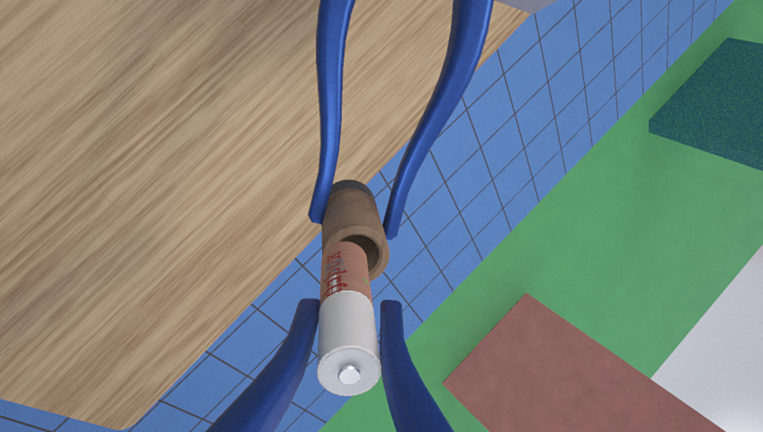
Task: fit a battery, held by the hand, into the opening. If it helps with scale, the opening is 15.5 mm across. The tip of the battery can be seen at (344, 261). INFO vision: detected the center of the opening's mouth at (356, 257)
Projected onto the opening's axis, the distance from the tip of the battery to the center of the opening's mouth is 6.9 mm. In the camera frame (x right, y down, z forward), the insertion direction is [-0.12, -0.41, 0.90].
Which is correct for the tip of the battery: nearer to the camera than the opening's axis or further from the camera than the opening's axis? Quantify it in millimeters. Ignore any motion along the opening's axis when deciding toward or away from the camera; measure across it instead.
nearer, 3.0 mm

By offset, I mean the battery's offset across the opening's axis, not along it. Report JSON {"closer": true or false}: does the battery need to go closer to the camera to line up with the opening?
{"closer": false}

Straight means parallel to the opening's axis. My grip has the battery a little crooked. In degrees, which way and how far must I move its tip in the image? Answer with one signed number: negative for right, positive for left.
2°

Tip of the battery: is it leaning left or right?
Right.

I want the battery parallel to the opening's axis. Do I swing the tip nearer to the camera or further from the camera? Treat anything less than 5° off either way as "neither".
neither

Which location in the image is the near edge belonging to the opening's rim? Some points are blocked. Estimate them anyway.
(353, 236)

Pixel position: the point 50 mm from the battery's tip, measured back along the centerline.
(349, 372)

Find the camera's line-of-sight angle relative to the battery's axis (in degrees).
29°

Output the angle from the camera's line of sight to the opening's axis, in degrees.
29°

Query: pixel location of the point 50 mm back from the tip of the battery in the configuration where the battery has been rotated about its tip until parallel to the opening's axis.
(356, 372)

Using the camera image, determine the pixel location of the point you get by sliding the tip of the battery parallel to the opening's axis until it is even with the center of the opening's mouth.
(343, 250)
